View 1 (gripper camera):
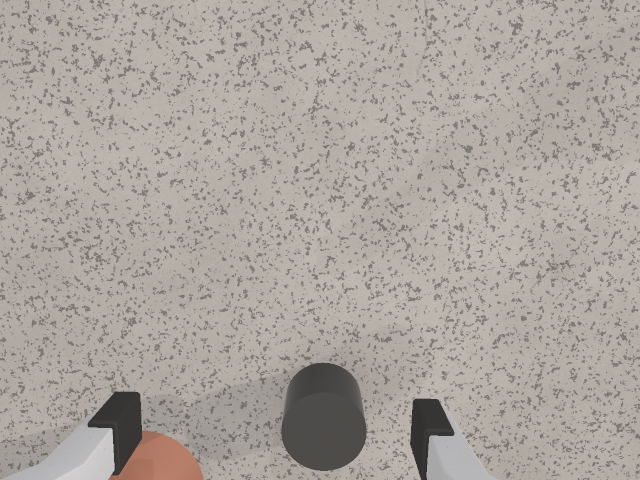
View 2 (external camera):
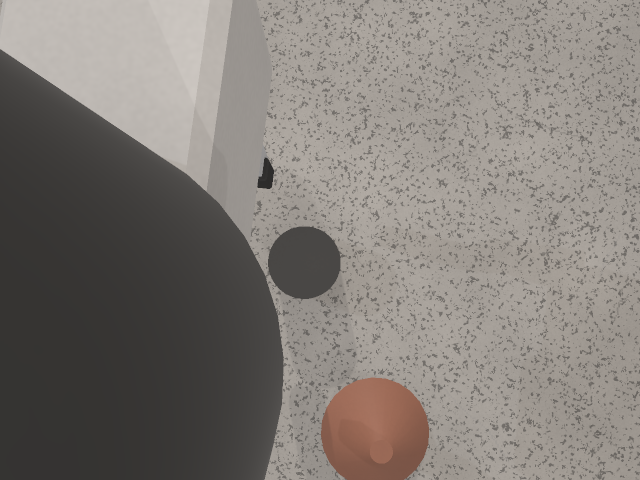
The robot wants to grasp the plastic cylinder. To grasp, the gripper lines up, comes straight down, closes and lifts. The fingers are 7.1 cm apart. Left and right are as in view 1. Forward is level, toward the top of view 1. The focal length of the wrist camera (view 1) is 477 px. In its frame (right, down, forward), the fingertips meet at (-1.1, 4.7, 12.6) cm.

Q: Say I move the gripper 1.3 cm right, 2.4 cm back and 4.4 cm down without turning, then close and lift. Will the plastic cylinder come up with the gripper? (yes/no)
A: yes

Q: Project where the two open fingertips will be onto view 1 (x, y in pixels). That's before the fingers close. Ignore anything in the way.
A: (227, 412) and (423, 416)
